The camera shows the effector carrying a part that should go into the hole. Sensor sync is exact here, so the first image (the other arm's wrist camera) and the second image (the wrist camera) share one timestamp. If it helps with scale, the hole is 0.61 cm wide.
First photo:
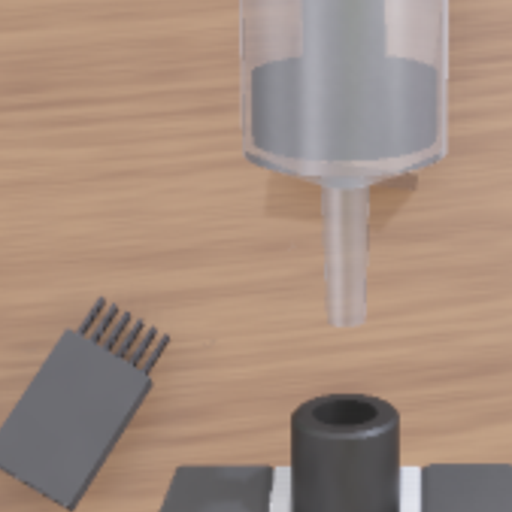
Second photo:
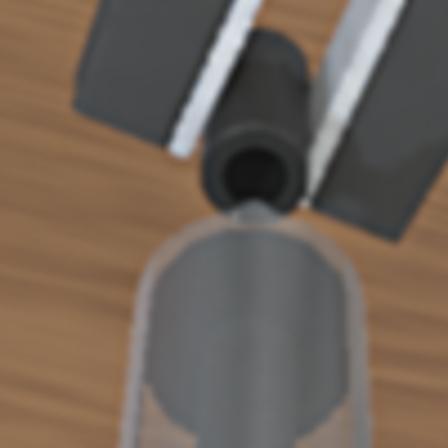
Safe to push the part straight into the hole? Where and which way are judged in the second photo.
Yes. It's lined up and straight, so slide it straight in.
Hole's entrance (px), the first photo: [345, 412]
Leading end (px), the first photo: [346, 320]
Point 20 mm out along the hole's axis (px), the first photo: [343, 203]
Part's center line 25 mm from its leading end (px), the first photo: [344, 50]
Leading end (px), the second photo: [253, 220]
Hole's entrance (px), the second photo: [255, 177]
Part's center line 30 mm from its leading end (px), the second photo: [247, 405]
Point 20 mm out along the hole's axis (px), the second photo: [251, 286]
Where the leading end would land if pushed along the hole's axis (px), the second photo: [254, 173]
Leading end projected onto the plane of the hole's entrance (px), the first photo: [346, 413]
